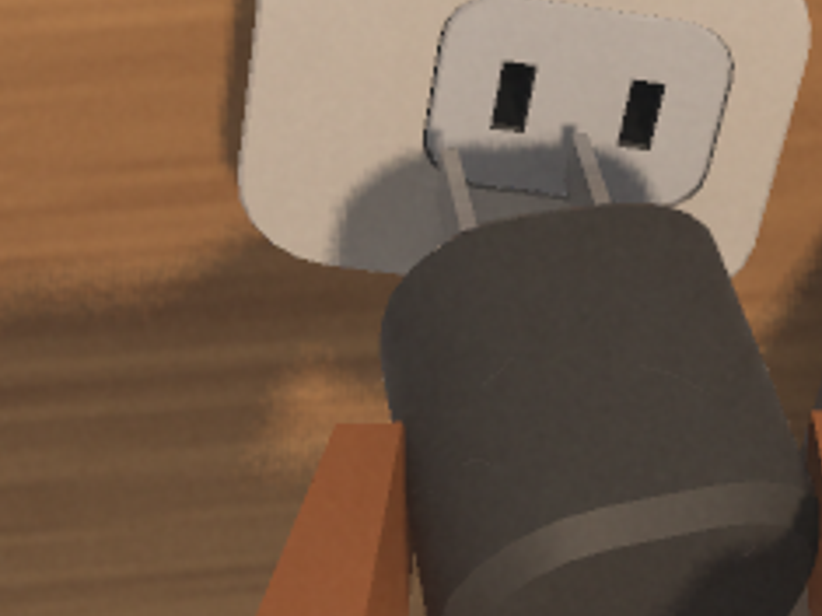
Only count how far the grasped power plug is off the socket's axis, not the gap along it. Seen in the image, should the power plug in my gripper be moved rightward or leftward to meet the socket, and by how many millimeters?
Rightward, 6 mm
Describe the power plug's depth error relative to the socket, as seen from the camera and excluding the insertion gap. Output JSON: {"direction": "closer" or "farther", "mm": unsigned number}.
{"direction": "farther", "mm": 3}
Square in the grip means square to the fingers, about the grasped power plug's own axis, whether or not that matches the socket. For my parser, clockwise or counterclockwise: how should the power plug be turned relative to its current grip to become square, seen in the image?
counterclockwise
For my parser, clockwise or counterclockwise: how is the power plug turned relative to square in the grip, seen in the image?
clockwise
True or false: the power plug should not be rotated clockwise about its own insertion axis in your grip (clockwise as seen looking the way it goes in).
True
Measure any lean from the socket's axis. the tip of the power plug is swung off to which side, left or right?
left
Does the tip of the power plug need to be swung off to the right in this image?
Yes.
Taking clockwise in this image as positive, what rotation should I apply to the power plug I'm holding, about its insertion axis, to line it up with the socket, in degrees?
+3°
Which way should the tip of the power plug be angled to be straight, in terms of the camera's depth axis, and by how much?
Away from the camera, 10°
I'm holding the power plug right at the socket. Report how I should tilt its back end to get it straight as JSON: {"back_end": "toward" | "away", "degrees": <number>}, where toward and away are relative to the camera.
{"back_end": "toward", "degrees": 10}
